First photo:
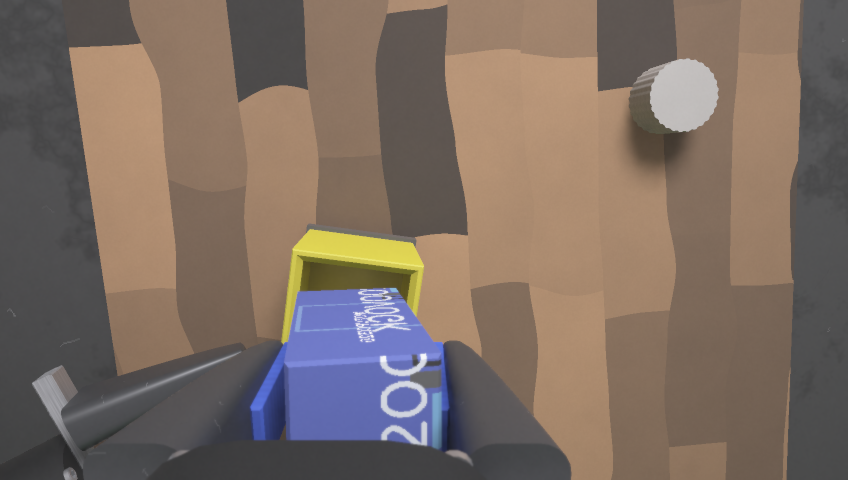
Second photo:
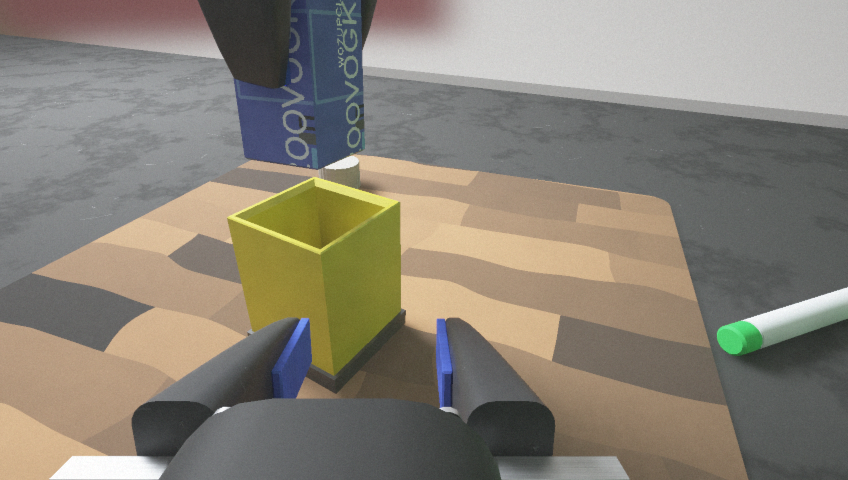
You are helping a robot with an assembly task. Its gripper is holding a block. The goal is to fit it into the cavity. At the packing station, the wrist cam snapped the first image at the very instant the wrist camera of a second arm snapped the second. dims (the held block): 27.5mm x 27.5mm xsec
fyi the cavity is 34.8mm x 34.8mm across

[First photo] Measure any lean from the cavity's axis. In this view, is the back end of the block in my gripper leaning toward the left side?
No

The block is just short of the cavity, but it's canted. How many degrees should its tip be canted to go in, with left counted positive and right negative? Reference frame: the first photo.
-5°

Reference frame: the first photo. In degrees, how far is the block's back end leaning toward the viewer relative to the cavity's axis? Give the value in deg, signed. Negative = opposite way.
3

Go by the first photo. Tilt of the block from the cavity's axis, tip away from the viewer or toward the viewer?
Away

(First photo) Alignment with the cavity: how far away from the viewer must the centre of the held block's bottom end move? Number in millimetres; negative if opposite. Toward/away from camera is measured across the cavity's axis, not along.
1

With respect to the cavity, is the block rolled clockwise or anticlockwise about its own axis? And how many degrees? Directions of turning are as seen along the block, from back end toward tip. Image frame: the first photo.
8° anticlockwise
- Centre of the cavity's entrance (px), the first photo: (350, 321)
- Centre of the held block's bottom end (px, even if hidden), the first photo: (348, 336)
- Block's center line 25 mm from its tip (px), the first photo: (353, 365)
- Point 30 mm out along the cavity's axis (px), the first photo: (346, 354)
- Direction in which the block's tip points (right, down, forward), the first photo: [-0.17, -0.10, 0.98]
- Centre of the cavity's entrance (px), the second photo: (316, 208)
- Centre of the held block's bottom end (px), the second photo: (307, 155)
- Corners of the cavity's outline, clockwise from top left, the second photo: (242, 215), (314, 181), (386, 202), (319, 244)
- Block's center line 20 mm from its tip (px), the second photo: (302, 91)
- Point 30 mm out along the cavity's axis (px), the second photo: (307, 123)
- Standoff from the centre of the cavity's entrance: 19 mm
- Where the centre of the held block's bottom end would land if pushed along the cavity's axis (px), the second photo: (313, 207)
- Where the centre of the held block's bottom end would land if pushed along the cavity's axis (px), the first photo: (350, 317)
